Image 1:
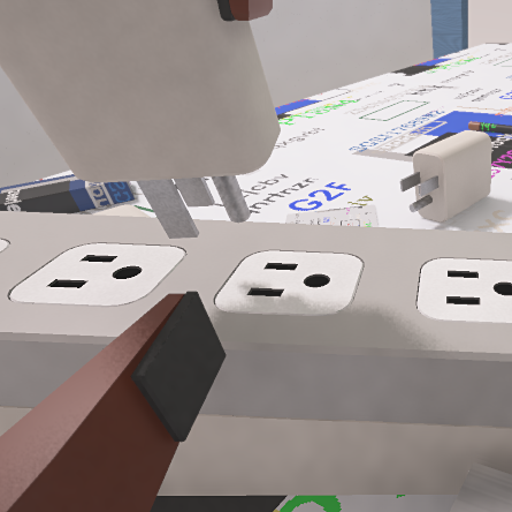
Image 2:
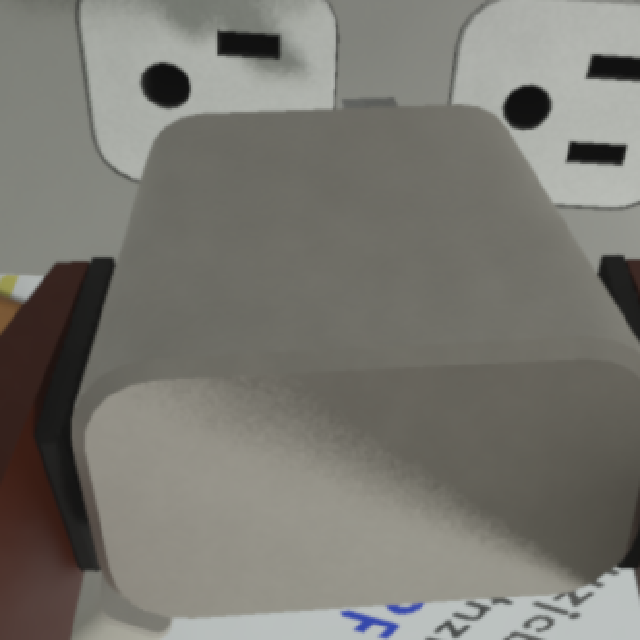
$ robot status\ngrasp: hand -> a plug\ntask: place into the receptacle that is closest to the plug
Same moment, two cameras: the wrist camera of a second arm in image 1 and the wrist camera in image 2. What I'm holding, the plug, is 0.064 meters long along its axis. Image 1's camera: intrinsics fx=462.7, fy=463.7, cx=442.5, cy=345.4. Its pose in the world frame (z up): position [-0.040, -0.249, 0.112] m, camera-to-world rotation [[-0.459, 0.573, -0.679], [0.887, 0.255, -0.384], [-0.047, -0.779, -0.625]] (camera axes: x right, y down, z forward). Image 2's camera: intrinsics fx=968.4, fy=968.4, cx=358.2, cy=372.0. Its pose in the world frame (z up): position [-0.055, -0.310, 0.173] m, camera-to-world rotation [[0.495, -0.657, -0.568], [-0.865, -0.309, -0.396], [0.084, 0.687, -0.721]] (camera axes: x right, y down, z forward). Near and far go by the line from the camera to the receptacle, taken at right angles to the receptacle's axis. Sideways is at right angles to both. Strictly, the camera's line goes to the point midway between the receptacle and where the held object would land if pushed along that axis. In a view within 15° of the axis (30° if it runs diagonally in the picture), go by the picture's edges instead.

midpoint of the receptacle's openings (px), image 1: (293, 279)
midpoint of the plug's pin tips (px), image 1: (215, 219)
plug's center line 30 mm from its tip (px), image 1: (150, 79)
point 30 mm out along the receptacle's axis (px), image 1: (270, 157)
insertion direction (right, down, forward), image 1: [-0.03, 0.78, 0.63]
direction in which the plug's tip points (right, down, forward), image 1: [0.03, 0.65, 0.76]
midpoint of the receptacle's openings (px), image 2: (210, 88)
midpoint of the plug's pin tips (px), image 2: (326, 156)
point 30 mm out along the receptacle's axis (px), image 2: (181, 217)
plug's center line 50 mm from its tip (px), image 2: (358, 383)
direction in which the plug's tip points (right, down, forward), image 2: [-0.08, -0.55, 0.83]
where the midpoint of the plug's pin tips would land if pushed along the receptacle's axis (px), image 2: (328, 95)
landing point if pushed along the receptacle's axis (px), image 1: (232, 276)

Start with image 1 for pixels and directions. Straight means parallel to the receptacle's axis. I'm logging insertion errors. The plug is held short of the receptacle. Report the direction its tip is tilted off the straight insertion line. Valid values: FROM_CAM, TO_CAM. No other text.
FROM_CAM

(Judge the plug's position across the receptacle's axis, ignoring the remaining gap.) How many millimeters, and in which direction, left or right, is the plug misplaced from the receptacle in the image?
14.3 mm, left

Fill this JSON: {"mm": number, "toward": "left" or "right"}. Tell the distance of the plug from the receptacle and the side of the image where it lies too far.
{"mm": 14.3, "toward": "left"}

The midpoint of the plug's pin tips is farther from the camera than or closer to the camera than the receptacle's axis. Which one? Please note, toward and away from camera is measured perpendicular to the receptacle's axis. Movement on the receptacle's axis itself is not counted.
farther

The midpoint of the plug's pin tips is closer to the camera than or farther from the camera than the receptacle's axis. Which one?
farther

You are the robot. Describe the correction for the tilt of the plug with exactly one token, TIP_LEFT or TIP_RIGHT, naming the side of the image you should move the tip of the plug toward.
TIP_LEFT

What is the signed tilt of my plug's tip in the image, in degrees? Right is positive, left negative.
8°

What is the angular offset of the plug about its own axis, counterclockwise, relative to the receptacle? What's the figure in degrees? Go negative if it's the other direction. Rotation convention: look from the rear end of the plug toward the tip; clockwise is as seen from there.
4

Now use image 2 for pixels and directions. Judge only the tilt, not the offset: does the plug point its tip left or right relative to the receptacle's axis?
left

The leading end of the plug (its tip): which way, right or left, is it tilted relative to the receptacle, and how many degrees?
Left, 2°
